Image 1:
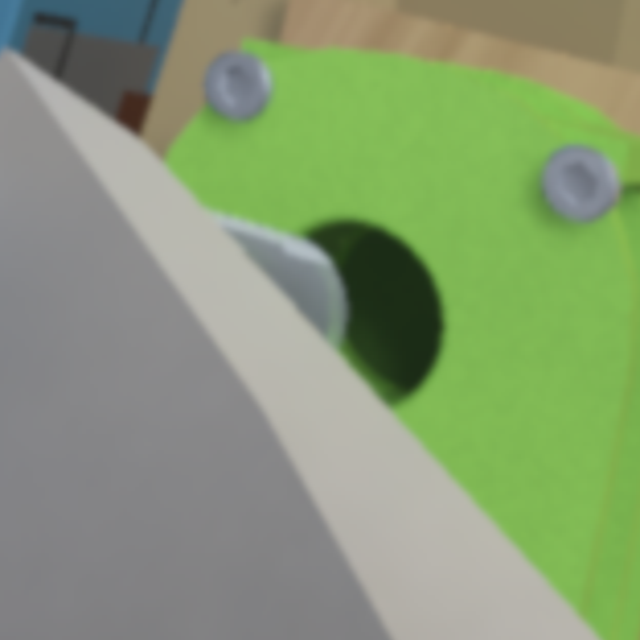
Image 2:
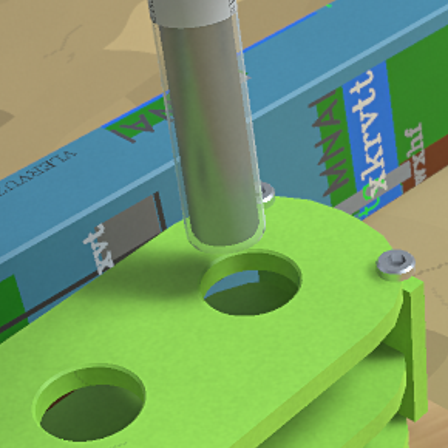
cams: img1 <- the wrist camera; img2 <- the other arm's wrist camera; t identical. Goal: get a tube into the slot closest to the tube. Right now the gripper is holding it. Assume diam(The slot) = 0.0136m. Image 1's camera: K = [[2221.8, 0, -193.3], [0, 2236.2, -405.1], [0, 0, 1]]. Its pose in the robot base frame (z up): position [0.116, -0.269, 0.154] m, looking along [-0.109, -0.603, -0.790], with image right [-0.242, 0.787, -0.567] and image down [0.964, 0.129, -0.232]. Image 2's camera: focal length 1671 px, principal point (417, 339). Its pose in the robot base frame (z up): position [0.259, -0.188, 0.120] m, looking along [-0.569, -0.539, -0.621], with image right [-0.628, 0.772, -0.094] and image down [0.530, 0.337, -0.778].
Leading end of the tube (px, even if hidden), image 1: (282, 310)
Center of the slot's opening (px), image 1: (349, 316)
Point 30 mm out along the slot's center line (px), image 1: (212, 340)
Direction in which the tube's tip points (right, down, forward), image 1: [0.58, 0.34, 0.74]
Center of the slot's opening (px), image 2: (249, 281)
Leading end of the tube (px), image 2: (227, 236)
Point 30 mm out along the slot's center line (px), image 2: (227, 95)
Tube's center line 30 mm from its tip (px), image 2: (195, 25)
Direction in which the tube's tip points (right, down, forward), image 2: [0.07, 0.85, 0.53]
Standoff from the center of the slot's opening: 6.5 mm
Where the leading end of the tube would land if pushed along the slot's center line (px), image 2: (231, 273)
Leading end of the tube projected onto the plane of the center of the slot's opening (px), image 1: (309, 306)
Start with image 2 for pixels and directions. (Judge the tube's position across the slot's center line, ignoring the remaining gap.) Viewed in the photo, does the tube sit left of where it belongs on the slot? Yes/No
Yes
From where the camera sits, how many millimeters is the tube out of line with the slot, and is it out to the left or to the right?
2.3 mm, to the left
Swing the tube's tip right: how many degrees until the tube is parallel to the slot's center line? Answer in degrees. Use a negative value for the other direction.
-1
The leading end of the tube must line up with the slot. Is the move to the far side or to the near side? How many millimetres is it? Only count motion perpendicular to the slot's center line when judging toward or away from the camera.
Near side, 2.1 mm
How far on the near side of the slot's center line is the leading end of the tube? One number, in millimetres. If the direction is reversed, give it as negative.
-2.1
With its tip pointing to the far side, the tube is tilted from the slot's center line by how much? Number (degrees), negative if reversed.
-10
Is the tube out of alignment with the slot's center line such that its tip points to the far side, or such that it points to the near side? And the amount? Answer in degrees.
Near side, 10°
